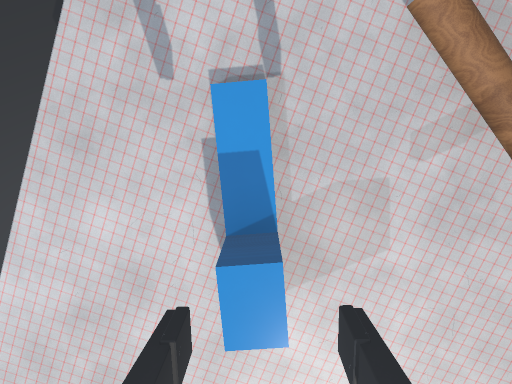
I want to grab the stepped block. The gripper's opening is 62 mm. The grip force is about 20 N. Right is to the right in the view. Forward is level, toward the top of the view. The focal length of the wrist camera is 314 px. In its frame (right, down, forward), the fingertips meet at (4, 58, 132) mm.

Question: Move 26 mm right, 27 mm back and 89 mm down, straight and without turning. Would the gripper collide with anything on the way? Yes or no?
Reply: Yes

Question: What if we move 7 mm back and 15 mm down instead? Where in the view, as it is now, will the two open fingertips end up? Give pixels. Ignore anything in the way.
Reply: (198, 322) and (329, 321)

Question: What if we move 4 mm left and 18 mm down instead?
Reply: (191, 306) and (320, 305)

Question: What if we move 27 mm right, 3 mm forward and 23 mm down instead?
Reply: (256, 296) and (382, 295)
